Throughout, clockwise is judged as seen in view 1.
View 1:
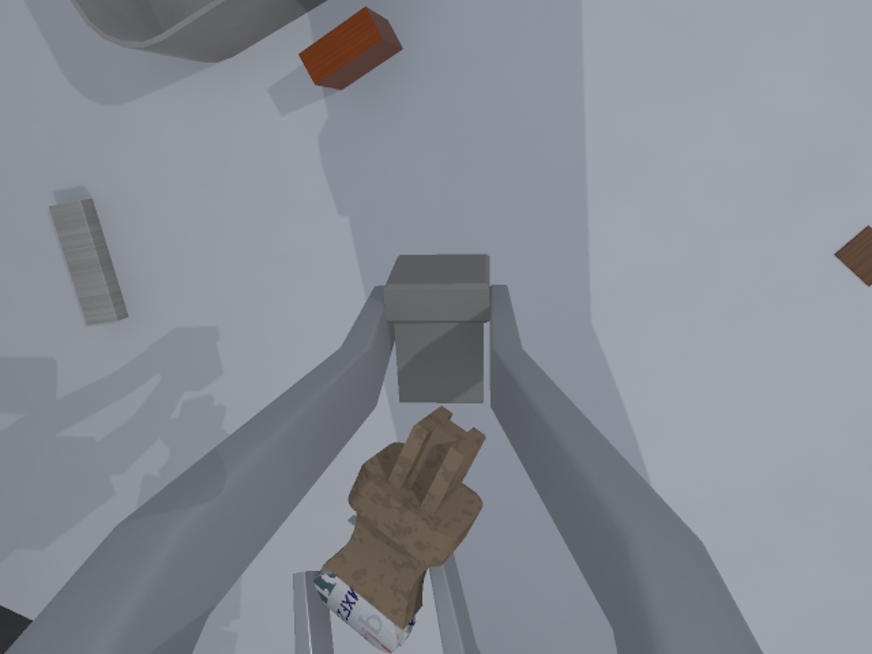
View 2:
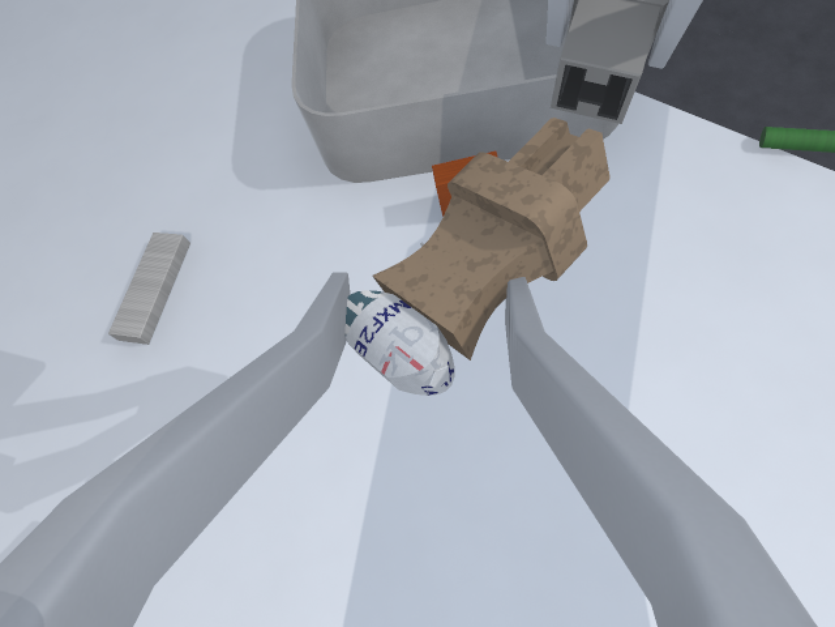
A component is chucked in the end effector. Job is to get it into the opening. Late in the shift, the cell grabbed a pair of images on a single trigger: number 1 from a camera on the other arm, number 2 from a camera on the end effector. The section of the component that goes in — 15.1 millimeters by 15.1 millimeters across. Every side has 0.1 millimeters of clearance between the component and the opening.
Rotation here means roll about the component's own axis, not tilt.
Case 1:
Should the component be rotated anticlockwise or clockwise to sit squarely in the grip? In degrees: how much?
Anticlockwise, 24 degrees
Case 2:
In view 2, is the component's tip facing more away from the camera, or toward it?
Away
